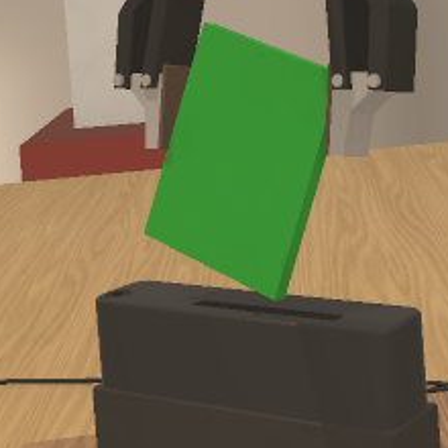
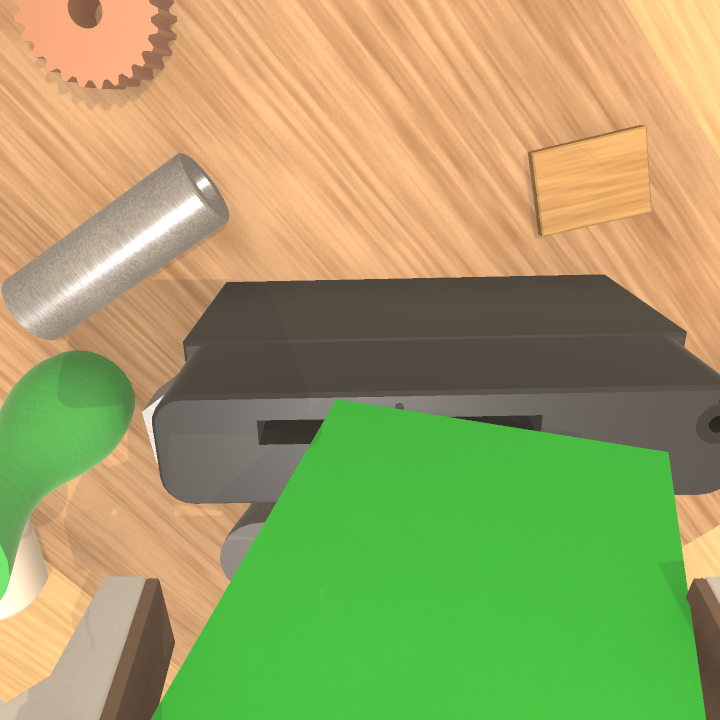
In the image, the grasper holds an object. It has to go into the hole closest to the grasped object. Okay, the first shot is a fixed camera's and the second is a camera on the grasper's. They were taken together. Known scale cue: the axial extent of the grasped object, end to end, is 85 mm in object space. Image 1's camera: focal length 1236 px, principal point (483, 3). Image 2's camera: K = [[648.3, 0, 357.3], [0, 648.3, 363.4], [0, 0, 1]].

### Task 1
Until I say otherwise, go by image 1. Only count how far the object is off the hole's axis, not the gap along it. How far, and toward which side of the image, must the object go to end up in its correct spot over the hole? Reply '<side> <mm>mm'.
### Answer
right 18.5mm

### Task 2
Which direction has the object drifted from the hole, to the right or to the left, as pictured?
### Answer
It has drifted to the left.

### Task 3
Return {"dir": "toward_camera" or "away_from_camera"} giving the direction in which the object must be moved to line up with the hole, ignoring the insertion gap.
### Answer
{"dir": "toward_camera"}

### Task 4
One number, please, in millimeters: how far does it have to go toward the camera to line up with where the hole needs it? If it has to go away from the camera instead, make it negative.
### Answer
+5.7 mm

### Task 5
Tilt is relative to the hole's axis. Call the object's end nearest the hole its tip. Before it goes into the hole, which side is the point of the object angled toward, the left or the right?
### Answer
It's angled toward the left.
